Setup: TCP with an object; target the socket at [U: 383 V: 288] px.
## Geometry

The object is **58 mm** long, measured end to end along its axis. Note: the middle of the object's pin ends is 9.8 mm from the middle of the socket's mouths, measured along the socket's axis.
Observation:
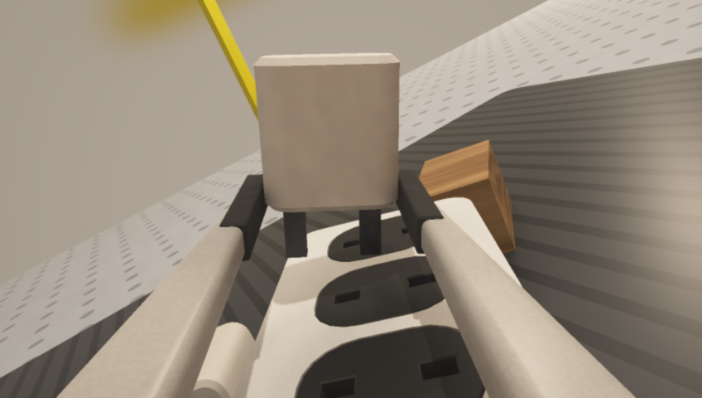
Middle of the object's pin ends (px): (333, 254)
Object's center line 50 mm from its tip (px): (327, 85)
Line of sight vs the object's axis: 65°
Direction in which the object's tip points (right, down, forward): [0.02, 0.95, 0.32]
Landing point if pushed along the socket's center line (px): (342, 282)

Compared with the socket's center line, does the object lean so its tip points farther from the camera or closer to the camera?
Farther

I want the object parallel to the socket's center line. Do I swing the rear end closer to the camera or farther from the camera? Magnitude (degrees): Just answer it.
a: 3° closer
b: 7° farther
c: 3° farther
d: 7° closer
c

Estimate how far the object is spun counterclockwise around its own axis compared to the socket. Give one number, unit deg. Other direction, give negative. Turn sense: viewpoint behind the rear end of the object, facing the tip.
5

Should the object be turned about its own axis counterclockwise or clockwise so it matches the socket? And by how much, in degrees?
Clockwise, 5°

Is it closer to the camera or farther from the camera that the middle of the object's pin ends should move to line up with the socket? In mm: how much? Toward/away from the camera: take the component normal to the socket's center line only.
Closer, 11.3 mm

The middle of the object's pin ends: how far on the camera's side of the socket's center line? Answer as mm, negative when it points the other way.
-11.3

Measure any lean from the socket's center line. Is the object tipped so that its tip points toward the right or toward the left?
Its tip points toward the left.
